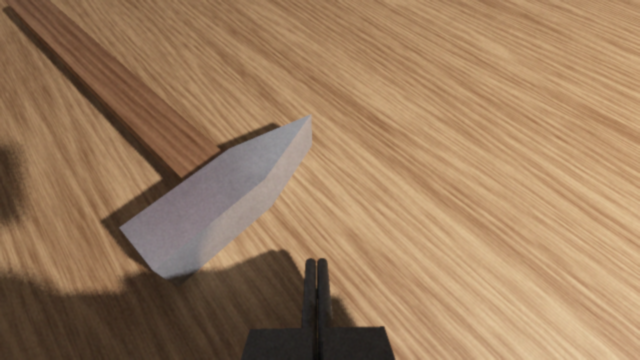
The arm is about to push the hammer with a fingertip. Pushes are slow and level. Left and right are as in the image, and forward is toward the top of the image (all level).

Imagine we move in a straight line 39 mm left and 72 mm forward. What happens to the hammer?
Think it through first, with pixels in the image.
The push goes from [316, 286] to [242, 143].
In the image, it goes mostly up.
The center of mass is at [202, 176].
The push's line passes right of the center of mass.
Pushing up, right of the center of mass, turns it counterclockwise.
Answer: It slides, and turns counterclockwise by about 30° (seen from above).

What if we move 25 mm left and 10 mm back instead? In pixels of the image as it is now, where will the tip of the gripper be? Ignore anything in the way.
[249, 314]

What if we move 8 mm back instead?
[316, 309]
